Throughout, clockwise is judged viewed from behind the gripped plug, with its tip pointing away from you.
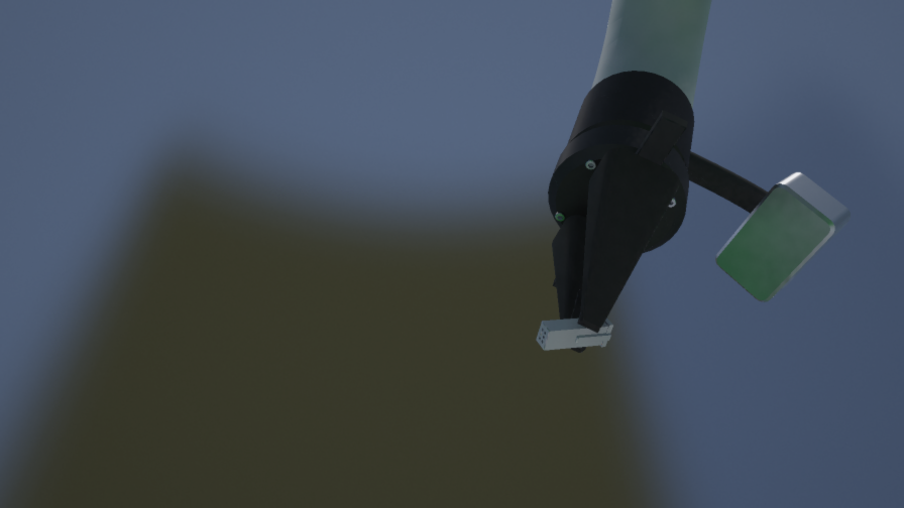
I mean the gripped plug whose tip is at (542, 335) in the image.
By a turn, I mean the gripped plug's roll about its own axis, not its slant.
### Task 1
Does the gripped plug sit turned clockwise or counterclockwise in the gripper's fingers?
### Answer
clockwise

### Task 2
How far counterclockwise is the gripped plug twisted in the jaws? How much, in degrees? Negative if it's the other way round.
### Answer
-18
